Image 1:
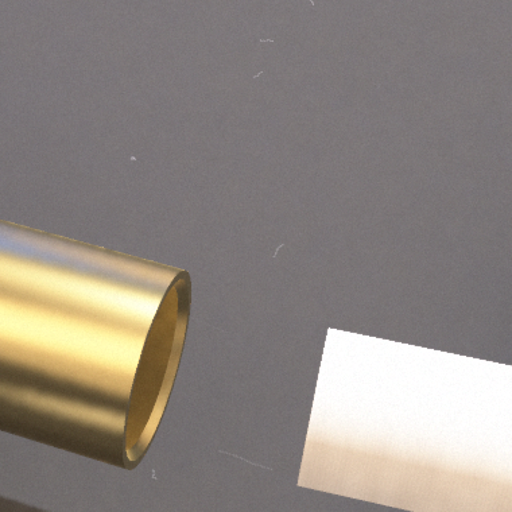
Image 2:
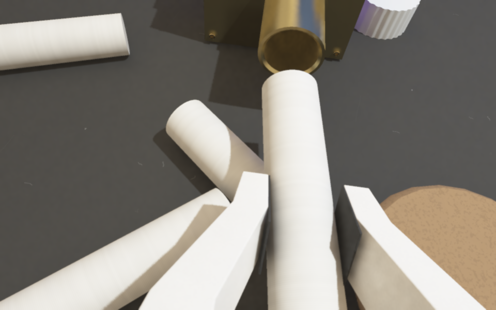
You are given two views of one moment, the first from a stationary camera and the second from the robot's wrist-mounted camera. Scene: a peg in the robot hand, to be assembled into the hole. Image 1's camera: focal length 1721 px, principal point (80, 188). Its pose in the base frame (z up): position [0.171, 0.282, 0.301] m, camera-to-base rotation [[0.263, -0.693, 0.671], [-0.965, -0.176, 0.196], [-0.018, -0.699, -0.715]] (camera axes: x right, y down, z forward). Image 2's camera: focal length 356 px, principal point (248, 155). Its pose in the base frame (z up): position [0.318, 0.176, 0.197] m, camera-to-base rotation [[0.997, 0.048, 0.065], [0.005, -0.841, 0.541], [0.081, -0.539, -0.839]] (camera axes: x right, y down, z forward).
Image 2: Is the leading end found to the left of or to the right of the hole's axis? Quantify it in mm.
0.3 mm right

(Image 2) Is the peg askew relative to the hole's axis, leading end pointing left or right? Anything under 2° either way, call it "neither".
left

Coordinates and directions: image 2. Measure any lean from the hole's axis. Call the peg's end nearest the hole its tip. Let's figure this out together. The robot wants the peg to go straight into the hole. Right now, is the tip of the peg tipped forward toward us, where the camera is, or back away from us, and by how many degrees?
Forward toward us, 2.9 degrees.

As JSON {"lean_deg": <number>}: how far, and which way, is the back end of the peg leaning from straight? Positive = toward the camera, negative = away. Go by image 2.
{"lean_deg": -2.9}

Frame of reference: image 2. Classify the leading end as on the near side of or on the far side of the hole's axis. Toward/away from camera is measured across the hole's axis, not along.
near side
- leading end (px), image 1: (313, 406)
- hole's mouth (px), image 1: (158, 370)
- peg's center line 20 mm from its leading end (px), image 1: (434, 432)
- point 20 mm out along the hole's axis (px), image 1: (271, 403)
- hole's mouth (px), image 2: (291, 55)
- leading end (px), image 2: (289, 89)
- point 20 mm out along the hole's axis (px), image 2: (289, 82)
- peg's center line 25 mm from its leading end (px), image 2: (292, 133)
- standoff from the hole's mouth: 27.0 mm
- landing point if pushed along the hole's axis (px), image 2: (291, 51)
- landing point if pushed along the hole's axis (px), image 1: (158, 361)
